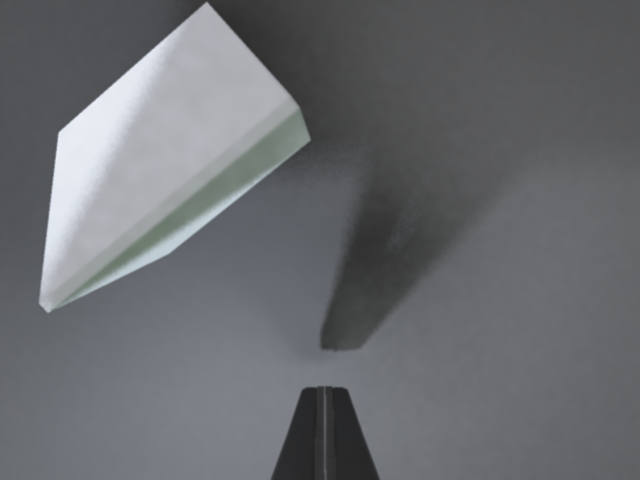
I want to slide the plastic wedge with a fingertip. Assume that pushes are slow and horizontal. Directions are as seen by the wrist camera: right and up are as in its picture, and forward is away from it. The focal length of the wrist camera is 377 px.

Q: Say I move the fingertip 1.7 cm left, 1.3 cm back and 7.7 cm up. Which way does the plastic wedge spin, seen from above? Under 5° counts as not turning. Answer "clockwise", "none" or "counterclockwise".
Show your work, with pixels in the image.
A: The push goes from (324, 394) to (250, 72).
In the image, it goes mostly up.
The center of mass is at (180, 151).
The push's line passes right of the center of mass.
Pushing up, right of the center of mass, turns it counterclockwise.
Answer: counterclockwise

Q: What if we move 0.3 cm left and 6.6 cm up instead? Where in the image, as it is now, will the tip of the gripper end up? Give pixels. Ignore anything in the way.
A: (313, 137)

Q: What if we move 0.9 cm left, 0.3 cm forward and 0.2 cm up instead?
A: (290, 384)
